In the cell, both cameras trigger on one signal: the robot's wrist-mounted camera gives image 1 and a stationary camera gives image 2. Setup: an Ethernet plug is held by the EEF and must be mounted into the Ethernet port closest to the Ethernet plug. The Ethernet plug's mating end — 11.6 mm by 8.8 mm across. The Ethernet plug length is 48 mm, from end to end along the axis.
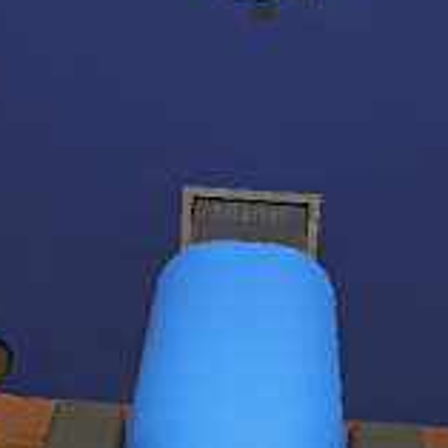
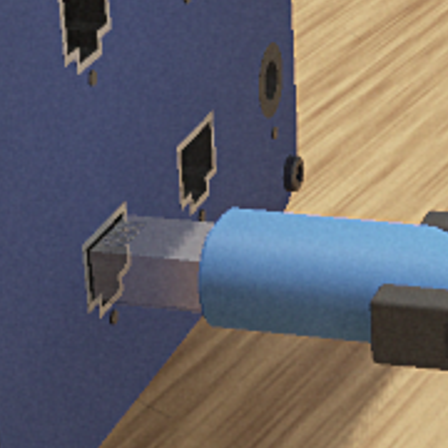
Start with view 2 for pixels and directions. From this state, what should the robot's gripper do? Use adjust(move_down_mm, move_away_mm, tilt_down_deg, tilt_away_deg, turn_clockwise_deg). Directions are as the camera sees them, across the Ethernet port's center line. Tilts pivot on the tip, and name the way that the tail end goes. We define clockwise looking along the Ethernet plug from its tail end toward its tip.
adjust(0.1, 0.0, 0, 0, 0)
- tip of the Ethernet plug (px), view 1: (249, 230)
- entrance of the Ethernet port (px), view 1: (249, 230)
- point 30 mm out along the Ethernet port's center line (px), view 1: (238, 391)
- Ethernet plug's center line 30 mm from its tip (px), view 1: (238, 392)
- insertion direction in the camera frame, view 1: [0.07, -0.46, 0.89]
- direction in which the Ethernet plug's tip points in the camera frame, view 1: [0.07, -0.46, 0.89]
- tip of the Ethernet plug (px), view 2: (108, 255)
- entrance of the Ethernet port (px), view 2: (107, 256)
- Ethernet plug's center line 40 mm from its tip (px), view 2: (411, 285)
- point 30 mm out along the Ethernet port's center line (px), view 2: (332, 278)
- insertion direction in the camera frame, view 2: [-0.98, -0.10, 0.18]
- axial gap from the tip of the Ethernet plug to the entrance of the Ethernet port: 0.2 mm
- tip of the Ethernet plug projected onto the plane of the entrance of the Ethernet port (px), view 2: (107, 255)
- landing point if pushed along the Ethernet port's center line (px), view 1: (249, 229)
